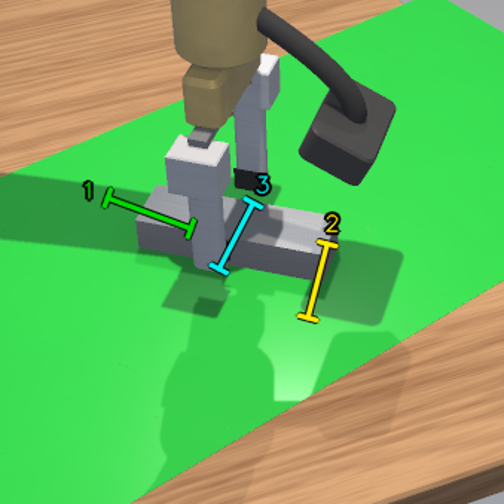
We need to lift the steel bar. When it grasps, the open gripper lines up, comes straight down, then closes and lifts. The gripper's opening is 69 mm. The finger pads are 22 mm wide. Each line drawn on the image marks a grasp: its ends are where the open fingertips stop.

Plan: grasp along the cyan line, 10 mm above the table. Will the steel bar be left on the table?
No.
